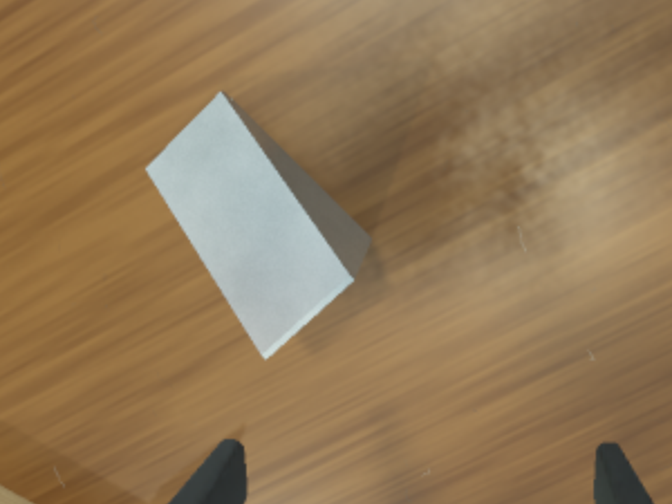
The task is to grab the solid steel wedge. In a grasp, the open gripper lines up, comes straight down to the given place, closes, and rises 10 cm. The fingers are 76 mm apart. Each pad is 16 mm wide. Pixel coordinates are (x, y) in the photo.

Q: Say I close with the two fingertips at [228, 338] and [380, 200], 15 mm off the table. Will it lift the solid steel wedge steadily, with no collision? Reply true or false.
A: true
